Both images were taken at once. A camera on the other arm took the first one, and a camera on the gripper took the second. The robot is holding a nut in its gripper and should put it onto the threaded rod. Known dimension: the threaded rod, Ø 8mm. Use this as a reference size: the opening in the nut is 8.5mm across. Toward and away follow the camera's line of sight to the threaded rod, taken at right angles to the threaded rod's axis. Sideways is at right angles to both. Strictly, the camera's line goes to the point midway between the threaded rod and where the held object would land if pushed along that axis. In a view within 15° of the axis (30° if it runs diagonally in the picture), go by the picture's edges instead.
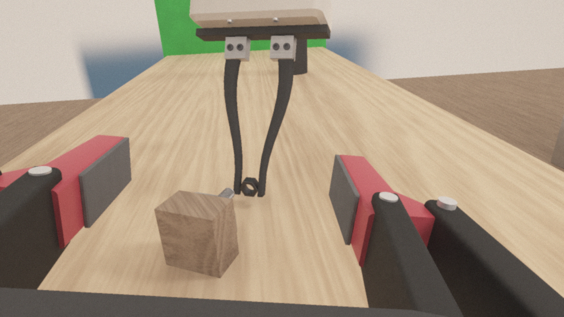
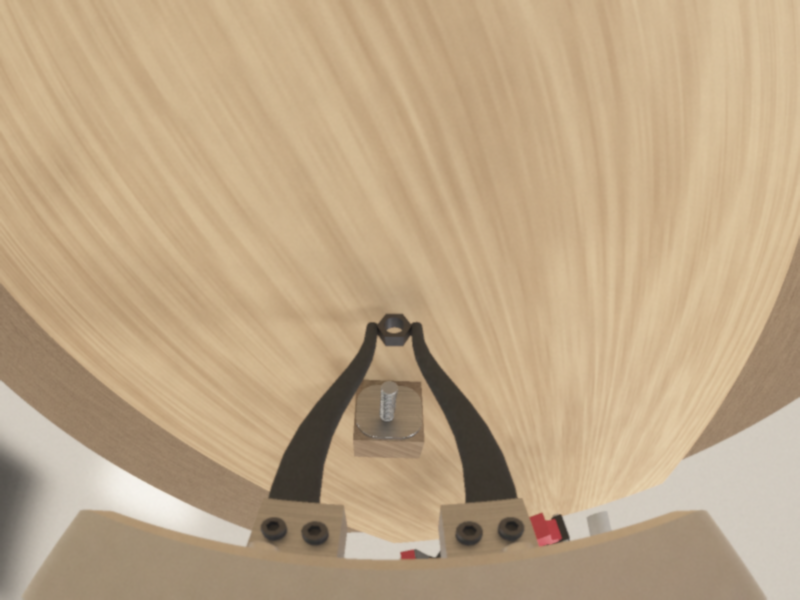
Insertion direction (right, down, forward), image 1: [-0.36, 0.39, -0.85]
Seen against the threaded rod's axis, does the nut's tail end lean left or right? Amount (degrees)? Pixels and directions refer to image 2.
Left, 4°
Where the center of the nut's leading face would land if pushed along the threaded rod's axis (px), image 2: [391, 369]
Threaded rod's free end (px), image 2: [389, 387]
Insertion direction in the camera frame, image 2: [-0.07, 0.73, 0.68]
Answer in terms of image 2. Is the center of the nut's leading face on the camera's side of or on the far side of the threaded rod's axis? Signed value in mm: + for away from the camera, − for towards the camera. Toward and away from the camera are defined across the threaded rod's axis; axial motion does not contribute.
10.7
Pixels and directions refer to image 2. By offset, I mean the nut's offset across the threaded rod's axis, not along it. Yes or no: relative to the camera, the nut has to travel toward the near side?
Yes
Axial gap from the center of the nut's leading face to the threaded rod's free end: 25.0 mm
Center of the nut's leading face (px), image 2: [394, 335]
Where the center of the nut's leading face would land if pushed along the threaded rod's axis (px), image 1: [232, 206]
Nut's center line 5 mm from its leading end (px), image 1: [250, 185]
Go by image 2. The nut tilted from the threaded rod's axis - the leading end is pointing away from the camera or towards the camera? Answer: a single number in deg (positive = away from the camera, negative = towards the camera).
3
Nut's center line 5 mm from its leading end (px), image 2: [394, 327]
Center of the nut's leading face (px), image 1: [248, 189]
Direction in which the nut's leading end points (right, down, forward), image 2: [0.00, 0.70, 0.71]
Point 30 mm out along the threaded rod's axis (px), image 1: [249, 173]
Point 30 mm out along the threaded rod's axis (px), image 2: [393, 346]
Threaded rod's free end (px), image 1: [229, 192]
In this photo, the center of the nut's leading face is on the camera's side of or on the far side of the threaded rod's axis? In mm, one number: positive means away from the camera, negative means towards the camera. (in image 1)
7.3
